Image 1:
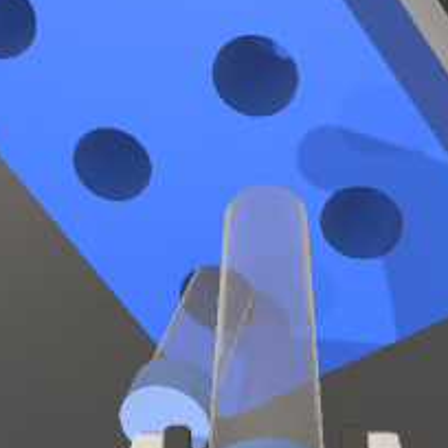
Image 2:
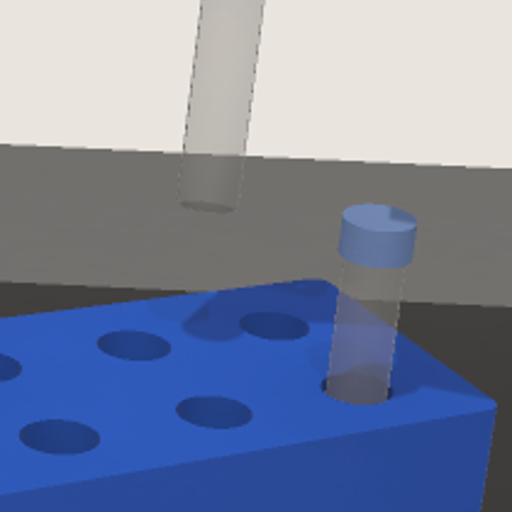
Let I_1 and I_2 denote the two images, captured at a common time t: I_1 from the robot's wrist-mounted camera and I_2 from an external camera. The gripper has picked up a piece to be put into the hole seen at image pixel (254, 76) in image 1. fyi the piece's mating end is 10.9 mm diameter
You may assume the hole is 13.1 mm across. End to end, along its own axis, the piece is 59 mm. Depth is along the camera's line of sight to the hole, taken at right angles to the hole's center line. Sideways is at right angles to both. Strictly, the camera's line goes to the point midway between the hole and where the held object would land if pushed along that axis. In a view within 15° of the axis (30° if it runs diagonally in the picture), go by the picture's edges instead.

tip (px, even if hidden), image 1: (265, 217)
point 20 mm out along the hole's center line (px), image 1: (224, 130)
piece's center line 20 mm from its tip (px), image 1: (266, 299)
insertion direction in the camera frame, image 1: [0.19, -0.46, 0.87]
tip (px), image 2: (207, 206)
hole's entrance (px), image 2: (134, 345)
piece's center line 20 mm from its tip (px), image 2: (220, 96)
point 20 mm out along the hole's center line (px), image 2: (144, 242)
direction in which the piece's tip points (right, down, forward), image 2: [-0.15, 0.98, 0.15]
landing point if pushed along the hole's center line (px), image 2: (192, 337)
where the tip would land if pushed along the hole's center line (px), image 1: (298, 138)

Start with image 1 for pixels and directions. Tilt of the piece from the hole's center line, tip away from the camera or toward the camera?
away

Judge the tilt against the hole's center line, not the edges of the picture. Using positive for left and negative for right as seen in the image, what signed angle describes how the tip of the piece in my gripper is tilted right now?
10°

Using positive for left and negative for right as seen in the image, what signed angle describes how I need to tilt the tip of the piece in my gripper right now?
-10°

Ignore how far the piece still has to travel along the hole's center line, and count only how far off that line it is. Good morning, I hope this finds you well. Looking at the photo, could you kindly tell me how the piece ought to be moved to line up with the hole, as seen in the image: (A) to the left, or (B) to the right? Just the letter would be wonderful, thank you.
A

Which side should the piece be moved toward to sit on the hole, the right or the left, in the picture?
left

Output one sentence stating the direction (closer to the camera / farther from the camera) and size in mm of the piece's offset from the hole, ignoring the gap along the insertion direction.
The piece is 6 mm farther from the camera.

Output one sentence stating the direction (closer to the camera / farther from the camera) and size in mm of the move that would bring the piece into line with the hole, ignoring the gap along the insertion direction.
Move it 6 mm closer to the camera.
